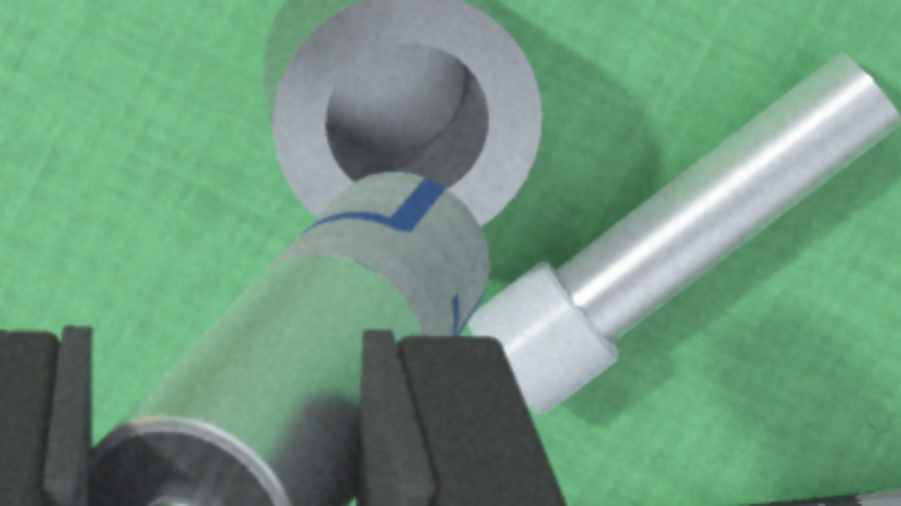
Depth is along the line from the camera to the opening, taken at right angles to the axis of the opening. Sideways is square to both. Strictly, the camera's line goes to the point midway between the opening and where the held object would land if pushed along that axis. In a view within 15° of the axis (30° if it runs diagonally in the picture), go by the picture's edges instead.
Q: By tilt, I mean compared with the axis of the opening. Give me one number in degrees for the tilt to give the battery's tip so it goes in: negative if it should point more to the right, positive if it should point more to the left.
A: +20.2°
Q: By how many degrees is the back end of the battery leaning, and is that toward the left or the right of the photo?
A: 20.2°, toward the left.
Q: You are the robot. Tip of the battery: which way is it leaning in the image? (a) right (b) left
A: a
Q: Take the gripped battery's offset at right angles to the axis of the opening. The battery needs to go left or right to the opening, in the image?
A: Right
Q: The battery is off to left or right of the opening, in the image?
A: Left
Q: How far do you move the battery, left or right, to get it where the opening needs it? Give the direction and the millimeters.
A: 4.7 mm right
